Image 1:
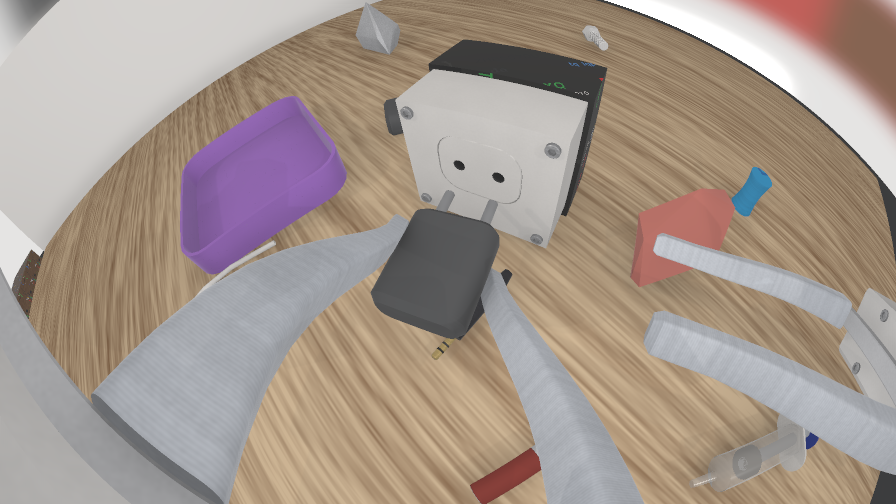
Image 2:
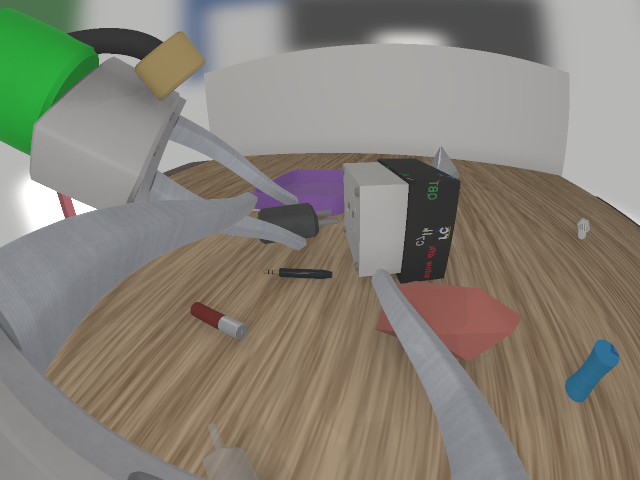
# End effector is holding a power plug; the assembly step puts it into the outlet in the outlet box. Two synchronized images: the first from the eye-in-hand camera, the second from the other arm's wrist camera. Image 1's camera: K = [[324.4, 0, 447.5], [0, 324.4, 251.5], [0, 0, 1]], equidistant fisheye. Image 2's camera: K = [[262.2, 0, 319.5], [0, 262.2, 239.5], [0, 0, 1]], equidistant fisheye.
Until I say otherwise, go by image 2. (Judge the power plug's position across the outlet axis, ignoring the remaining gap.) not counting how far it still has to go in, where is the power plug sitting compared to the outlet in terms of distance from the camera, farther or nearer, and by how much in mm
nearer, 2 mm
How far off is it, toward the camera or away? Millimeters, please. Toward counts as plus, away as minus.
+2 mm
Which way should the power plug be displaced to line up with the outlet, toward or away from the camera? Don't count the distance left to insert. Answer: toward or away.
away
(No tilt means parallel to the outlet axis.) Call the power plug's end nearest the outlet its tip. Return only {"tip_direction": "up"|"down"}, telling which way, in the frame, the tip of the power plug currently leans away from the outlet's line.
{"tip_direction": "up"}
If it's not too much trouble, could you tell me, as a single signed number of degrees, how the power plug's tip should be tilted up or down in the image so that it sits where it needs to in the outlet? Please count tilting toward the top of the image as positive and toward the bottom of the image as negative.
-3.1°
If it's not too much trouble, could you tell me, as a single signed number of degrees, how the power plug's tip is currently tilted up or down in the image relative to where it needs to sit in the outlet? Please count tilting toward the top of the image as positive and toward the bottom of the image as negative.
+3.1°
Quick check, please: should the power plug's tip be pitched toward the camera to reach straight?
Yes
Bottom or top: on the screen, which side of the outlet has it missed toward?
bottom
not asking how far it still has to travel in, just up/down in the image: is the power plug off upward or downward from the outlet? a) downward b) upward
a
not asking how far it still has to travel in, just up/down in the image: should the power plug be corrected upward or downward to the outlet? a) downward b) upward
b
